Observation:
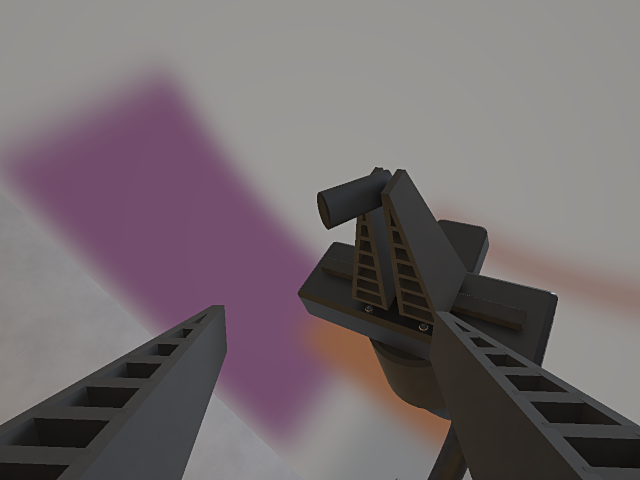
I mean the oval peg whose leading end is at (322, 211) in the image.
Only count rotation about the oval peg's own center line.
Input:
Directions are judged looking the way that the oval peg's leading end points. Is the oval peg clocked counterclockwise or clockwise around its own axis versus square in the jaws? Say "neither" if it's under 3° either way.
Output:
clockwise
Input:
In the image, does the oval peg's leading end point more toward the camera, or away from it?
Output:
toward
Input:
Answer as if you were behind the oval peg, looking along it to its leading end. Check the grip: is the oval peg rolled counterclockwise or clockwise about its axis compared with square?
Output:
clockwise
